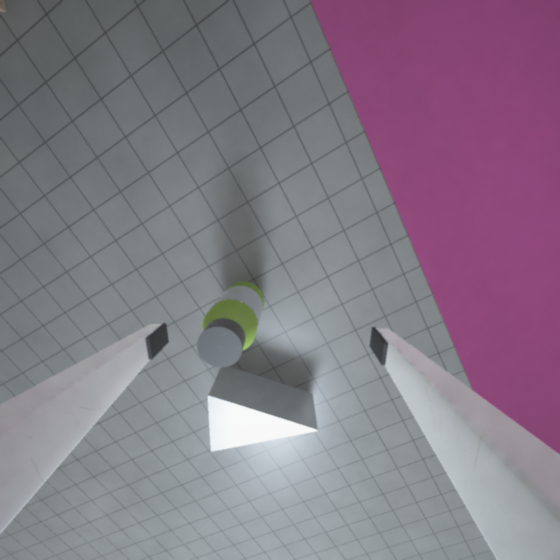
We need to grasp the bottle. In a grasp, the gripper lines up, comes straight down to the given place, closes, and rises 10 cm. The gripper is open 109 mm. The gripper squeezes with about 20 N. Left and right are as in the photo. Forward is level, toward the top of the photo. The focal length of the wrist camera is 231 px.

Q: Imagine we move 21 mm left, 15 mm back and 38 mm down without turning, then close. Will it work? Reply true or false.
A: true

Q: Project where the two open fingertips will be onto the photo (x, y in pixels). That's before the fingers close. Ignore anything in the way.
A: (168, 325) and (320, 328)

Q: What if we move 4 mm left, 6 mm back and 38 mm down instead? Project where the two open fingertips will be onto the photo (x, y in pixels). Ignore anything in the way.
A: (190, 314) and (344, 317)

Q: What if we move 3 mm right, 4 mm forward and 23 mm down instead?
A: (189, 309) and (362, 312)

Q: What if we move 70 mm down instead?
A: (209, 292) and (341, 294)
